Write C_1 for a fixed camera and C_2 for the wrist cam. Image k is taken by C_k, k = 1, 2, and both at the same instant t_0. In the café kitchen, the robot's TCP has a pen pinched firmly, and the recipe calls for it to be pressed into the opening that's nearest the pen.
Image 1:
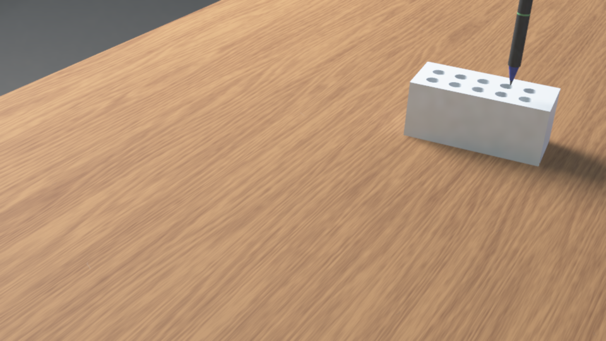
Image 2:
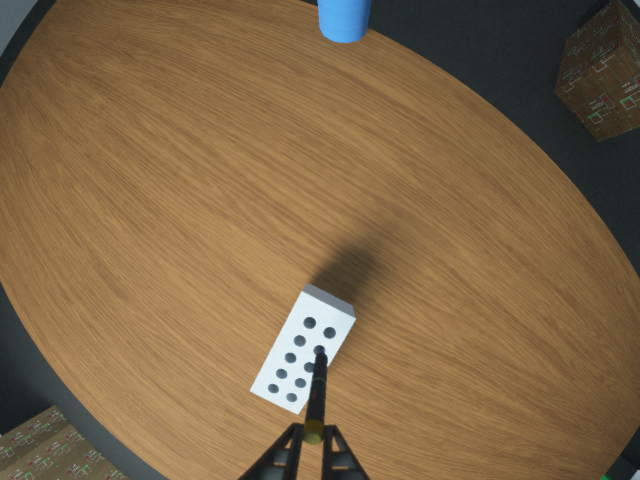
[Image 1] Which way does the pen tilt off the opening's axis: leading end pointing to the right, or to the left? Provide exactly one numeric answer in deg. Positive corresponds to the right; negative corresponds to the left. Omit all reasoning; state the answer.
0
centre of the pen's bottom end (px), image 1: x=510, y=85
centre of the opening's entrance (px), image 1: x=501, y=94
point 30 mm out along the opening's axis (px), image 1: x=509, y=52
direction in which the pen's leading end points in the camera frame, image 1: [-0.05, 0.87, 0.49]
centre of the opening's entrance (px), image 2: x=319, y=350
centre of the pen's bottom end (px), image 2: x=322, y=350
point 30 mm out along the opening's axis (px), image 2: x=317, y=368
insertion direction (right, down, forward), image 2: [0.01, 0.00, 1.00]
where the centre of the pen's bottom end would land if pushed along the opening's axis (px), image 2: x=322, y=345
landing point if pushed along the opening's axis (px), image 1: x=508, y=96
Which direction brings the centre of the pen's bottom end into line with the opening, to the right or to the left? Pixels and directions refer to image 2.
left
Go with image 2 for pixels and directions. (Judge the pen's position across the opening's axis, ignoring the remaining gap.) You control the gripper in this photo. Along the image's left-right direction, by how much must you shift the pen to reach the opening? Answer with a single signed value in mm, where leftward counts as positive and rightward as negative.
+2.1 mm
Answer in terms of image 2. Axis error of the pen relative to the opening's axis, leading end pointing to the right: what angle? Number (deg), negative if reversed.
0
